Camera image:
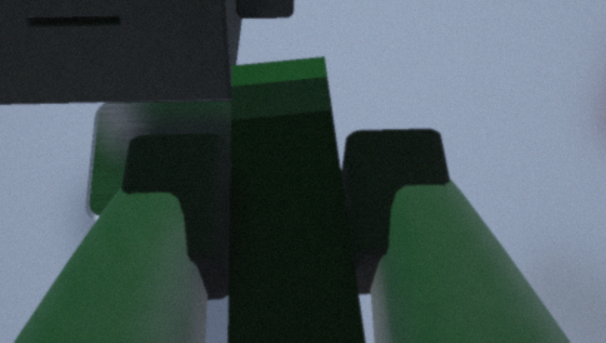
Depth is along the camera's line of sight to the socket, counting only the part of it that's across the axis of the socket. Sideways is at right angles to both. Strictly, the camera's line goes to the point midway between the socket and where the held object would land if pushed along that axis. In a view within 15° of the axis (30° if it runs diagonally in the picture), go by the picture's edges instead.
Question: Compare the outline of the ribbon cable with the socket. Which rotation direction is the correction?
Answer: Clockwise
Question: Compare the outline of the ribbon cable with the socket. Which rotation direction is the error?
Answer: Counterclockwise
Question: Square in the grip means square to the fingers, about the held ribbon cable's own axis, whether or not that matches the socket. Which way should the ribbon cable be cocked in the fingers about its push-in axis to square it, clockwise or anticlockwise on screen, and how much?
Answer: clockwise, 4°
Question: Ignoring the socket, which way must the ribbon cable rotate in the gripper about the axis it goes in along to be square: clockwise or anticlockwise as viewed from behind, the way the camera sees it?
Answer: clockwise
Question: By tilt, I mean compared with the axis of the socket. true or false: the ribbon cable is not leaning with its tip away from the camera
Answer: true
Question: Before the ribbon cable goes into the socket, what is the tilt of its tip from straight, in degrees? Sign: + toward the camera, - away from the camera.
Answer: +14°
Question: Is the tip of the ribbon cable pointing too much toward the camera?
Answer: Yes
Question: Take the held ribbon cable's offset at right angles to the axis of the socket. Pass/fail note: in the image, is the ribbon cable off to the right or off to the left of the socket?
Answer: Off to the right
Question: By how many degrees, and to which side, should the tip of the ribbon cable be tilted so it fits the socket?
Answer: 8° to the right
